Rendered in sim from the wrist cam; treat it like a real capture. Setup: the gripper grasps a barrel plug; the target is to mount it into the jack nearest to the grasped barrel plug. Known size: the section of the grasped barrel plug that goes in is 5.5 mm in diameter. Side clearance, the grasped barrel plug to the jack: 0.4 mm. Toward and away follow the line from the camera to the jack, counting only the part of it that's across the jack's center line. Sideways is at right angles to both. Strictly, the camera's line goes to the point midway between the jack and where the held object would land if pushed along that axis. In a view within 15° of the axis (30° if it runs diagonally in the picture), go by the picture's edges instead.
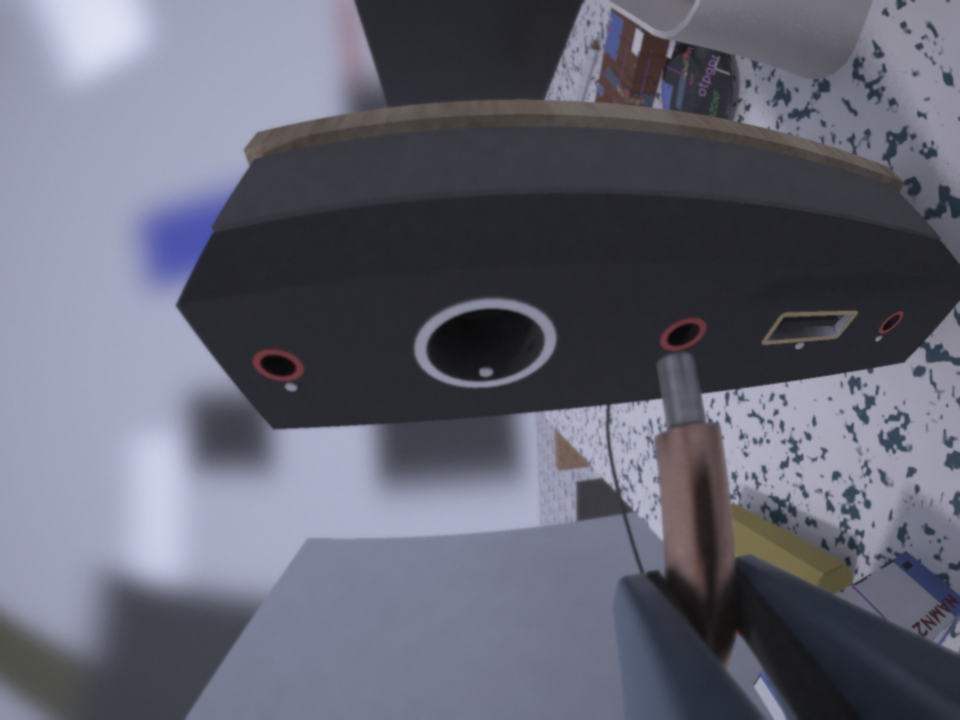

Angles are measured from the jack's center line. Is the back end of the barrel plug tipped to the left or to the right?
left
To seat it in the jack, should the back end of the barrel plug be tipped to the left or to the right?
right
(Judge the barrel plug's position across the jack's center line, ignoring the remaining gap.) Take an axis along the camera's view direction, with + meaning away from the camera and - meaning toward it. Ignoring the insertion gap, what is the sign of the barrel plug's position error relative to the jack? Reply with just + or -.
-
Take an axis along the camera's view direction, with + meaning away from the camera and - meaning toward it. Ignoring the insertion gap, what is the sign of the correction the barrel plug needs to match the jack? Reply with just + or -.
+
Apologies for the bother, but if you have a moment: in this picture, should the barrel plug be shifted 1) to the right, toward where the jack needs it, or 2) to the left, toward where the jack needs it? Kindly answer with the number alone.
1
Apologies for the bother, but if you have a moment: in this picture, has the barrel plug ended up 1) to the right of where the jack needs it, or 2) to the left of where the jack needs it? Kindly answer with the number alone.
2
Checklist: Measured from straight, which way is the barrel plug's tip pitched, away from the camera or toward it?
The tip is pitched 7° toward the camera.
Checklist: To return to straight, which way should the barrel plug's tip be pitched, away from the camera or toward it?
The tip should be pitched 7° away from the camera.
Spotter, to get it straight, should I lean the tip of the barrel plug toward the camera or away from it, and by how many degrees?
Away from the camera, 7°
